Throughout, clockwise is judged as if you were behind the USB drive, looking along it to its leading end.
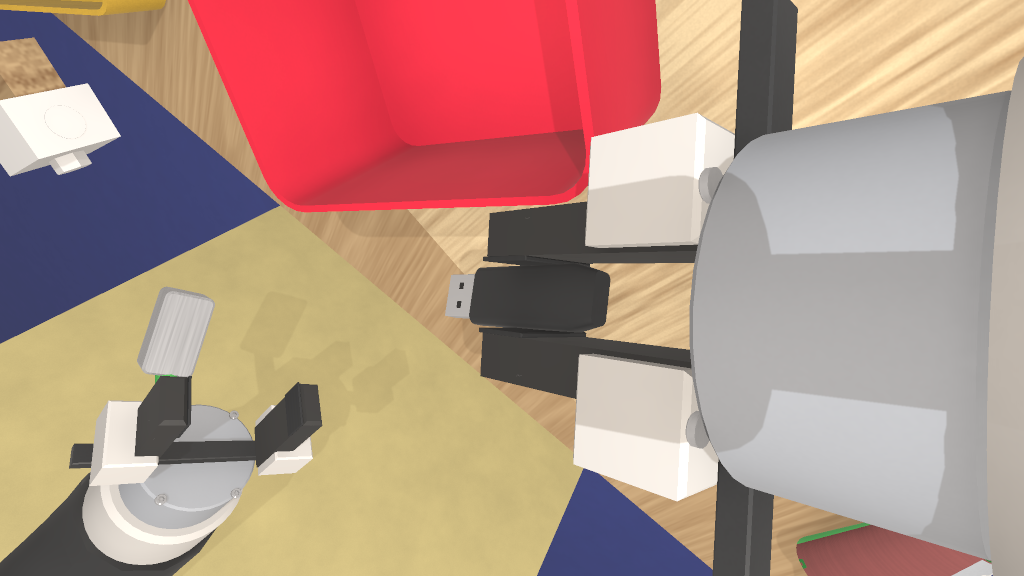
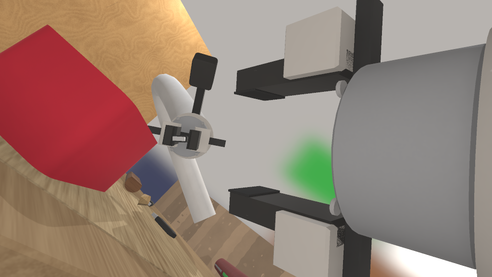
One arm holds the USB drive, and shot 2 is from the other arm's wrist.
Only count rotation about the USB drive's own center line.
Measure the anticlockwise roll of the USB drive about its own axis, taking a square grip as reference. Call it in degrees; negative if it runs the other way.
-8

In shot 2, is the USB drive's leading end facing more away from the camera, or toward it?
Toward
